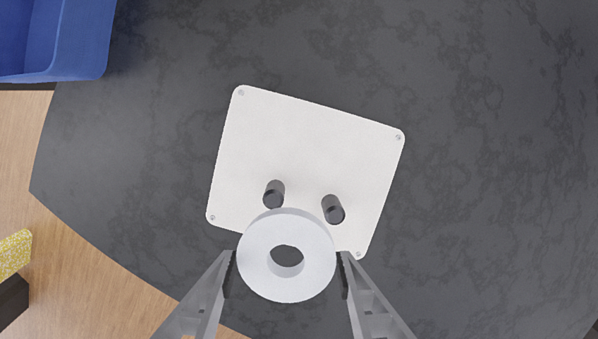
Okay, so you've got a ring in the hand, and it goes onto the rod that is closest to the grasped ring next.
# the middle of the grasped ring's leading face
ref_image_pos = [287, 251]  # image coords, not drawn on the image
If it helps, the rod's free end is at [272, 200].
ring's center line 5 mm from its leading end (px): [286, 257]
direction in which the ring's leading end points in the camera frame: [0.04, -0.16, 0.99]
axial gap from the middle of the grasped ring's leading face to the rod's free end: 64 mm
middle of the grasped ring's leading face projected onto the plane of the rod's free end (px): [289, 200]
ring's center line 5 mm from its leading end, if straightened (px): [287, 257]
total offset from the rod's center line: 10 mm
